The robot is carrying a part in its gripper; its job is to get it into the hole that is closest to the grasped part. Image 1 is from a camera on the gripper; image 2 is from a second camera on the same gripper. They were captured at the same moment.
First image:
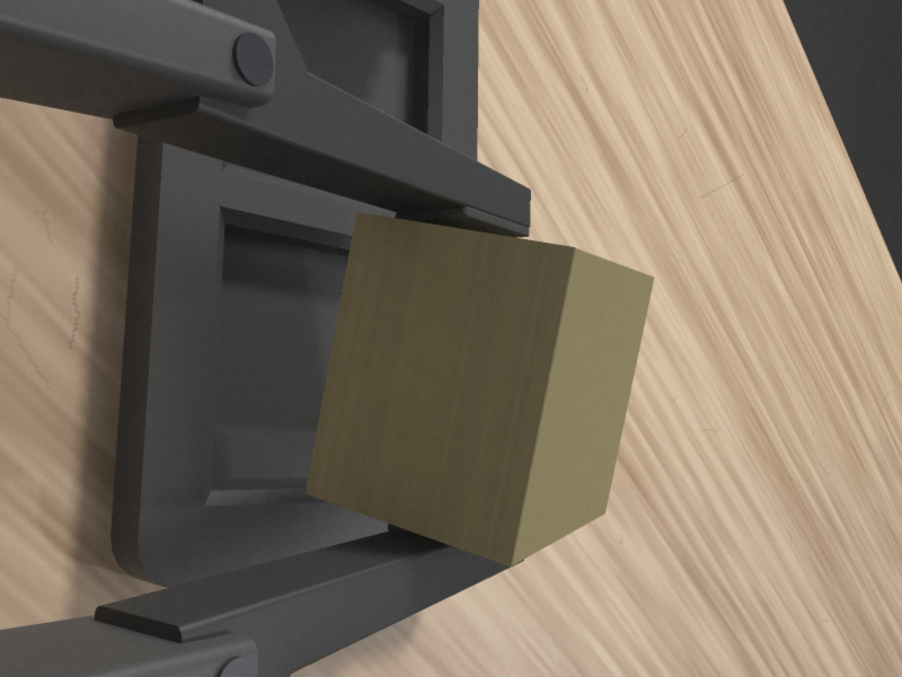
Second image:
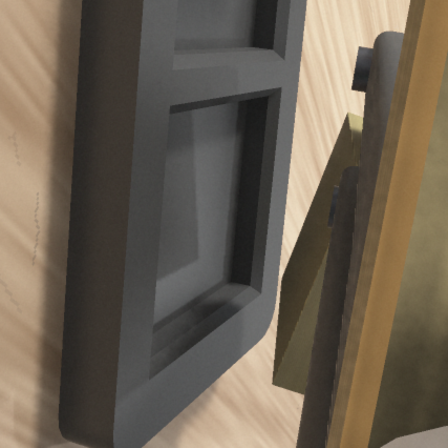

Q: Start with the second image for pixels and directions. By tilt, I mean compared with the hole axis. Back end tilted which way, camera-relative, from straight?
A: Away from the camera.
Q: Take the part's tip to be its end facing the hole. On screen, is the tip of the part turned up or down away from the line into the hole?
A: up
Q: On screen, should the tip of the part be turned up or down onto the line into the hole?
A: down
